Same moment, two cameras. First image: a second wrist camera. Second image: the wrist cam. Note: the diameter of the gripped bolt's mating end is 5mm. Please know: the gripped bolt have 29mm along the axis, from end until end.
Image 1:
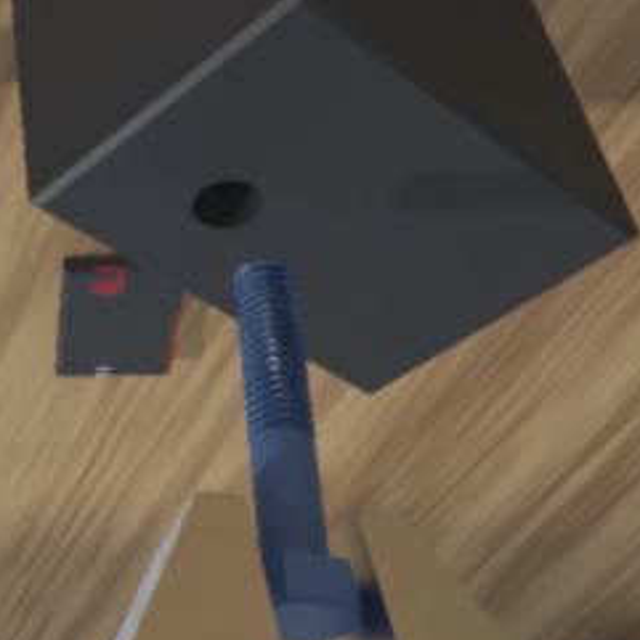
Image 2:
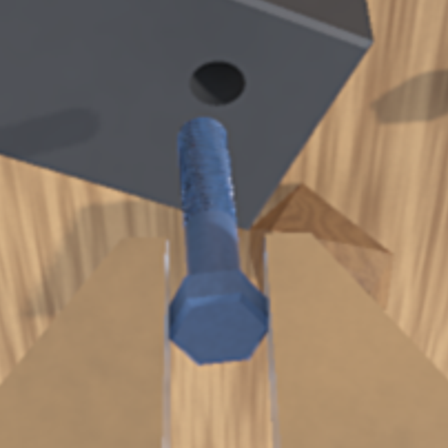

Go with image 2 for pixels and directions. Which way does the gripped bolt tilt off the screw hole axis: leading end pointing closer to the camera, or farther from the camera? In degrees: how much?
farther, 7°

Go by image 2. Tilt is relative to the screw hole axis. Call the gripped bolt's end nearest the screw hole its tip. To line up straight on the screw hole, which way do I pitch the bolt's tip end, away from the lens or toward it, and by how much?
Toward the lens, 7°

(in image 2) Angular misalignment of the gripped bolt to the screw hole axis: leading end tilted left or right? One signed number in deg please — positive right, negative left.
-2

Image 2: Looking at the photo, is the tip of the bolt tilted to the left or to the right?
To the left.

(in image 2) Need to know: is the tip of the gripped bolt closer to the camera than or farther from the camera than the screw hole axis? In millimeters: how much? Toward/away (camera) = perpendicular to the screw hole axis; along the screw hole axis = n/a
farther, 0.4 mm
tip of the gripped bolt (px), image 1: (264, 276)
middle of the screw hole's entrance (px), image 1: (227, 204)
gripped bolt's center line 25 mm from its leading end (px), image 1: (295, 573)
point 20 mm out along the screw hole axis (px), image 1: (268, 402)
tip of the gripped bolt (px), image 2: (201, 136)
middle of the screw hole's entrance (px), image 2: (217, 83)
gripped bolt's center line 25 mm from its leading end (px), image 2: (216, 304)
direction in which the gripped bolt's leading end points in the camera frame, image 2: [-0.03, -0.69, 0.72]
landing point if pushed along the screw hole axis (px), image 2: (200, 87)
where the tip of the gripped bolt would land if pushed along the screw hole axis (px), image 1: (248, 204)
